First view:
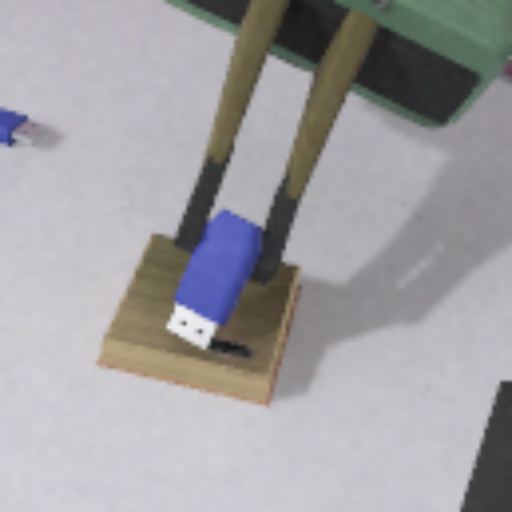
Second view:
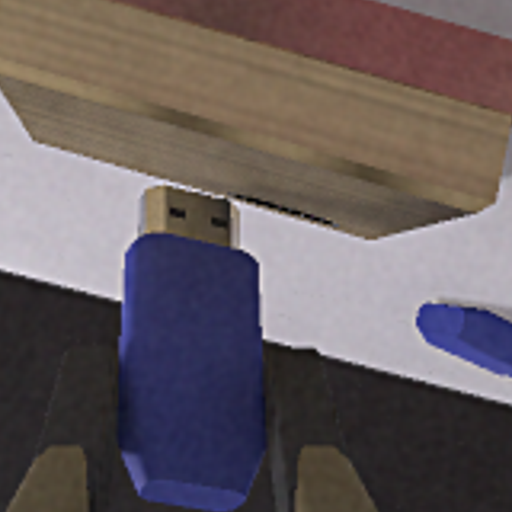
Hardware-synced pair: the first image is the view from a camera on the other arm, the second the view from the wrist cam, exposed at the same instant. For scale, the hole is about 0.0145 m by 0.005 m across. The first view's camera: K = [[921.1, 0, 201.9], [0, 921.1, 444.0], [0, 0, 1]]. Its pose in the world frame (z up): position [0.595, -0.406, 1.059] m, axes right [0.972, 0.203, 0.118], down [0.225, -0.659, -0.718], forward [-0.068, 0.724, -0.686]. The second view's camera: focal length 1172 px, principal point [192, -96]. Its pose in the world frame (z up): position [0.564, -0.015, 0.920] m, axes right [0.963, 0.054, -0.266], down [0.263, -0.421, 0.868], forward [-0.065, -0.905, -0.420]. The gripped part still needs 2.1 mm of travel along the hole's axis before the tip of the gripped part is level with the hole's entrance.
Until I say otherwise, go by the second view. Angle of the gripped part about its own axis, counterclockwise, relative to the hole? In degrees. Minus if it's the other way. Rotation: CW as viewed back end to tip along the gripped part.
-15
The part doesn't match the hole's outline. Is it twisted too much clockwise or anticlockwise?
clockwise
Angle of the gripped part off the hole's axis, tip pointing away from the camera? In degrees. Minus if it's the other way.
+30
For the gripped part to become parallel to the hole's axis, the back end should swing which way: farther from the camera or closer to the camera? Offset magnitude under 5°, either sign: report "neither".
farther
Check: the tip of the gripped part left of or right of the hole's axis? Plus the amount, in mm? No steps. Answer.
left, 12.6 mm
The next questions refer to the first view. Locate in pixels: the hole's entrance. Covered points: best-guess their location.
[228, 348]
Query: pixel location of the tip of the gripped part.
[188, 338]
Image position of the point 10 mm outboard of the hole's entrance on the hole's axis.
[232, 324]
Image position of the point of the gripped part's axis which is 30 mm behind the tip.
[228, 248]
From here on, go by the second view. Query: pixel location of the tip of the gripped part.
[192, 200]
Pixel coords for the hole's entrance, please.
[284, 209]
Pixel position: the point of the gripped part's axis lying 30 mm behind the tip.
[192, 411]
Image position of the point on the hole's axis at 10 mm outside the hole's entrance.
[266, 282]
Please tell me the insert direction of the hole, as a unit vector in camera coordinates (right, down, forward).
[0.27, -0.91, 0.32]
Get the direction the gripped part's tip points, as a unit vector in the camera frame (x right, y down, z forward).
[0.00, -0.66, 0.75]
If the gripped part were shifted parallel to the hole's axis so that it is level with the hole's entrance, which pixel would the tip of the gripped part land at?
[196, 185]
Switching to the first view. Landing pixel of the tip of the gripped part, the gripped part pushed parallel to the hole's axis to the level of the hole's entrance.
[187, 343]
